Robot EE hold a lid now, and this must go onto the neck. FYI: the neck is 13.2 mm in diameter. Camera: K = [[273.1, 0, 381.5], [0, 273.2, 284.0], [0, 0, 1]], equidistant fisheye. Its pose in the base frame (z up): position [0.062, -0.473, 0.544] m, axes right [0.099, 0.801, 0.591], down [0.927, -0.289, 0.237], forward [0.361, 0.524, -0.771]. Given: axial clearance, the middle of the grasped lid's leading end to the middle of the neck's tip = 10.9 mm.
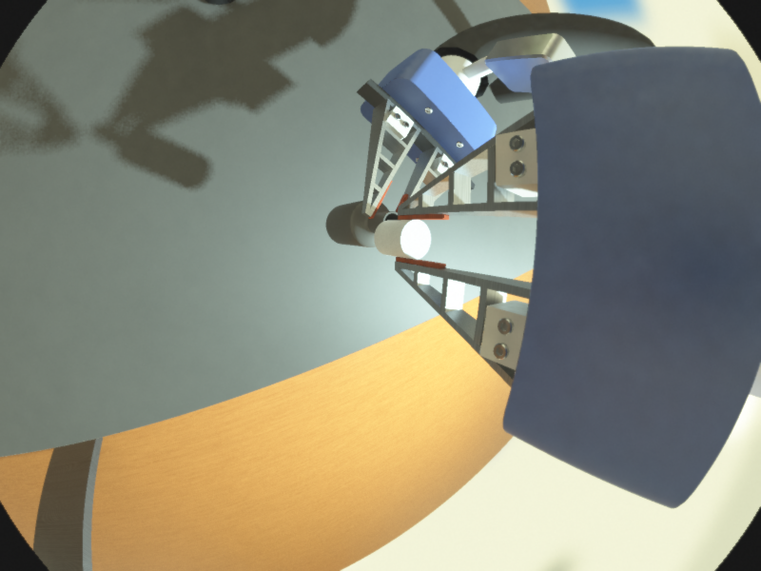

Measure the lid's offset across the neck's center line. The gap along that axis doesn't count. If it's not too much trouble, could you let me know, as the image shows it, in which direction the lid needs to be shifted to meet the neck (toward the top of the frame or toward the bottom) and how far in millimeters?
Toward the top of the frame, 8.2 mm

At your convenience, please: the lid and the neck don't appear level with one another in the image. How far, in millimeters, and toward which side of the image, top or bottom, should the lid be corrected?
Toward the top, 8.2 mm

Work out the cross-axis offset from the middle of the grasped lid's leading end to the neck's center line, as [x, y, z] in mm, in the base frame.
[-6.3, 11.1, 0.3]

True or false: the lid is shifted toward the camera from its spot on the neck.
True

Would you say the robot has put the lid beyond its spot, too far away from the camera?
No

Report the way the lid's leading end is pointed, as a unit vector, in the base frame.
[0.08, 0.02, -1.00]

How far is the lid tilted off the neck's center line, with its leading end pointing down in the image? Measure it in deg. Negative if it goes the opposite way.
0
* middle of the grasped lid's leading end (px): x=388, y=237
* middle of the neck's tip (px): x=392, y=222
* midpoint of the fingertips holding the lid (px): x=399, y=238
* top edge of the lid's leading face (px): x=388, y=220
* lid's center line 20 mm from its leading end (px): x=414, y=239
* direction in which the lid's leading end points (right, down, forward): [-0.56, -0.17, 0.81]
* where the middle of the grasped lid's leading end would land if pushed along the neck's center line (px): x=377, y=237
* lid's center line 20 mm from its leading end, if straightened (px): x=412, y=239
